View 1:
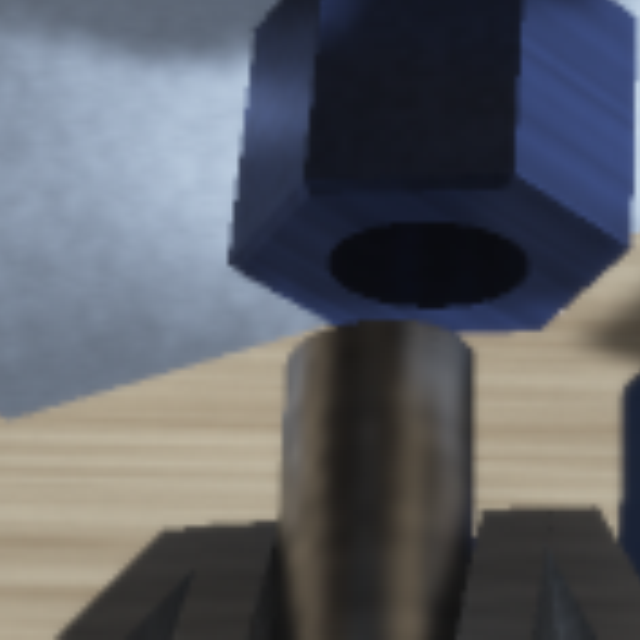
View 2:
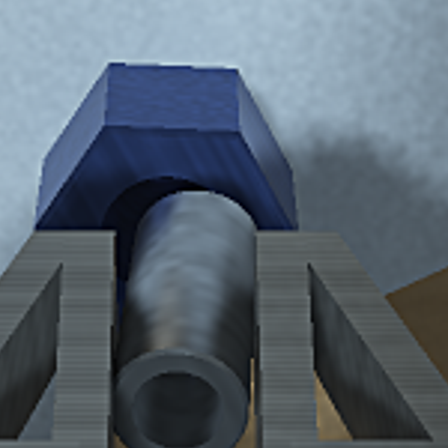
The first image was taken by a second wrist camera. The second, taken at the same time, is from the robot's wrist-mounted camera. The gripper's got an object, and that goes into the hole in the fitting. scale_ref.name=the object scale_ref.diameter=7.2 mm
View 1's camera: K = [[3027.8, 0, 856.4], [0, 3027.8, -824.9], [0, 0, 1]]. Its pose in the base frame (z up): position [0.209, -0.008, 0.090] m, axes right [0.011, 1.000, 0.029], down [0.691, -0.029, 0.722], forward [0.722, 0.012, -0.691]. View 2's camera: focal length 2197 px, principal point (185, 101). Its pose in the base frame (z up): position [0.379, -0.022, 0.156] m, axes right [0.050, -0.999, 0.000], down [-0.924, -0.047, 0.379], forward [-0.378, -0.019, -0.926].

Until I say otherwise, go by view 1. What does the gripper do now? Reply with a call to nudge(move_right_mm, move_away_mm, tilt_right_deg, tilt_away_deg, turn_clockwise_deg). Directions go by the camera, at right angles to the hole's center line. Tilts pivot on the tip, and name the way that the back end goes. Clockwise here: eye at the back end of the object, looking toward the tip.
nudge(1.6, -1.4, -3, 4, 0)
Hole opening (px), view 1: (429, 265)
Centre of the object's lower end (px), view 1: (381, 364)
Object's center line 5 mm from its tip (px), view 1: (377, 493)
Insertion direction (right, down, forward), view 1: [-0.03, -0.72, 0.69]
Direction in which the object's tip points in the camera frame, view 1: [-0.09, -0.67, 0.73]
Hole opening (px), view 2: (166, 237)
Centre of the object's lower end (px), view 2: (197, 246)
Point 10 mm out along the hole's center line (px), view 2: (165, 316)
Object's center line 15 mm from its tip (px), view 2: (180, 390)
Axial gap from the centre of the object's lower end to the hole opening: 3.3 mm
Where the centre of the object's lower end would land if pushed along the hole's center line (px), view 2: (197, 221)
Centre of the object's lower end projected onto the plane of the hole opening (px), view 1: (387, 279)
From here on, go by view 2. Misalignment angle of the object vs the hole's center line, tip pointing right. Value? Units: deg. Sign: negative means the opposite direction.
4
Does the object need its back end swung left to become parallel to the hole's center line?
No
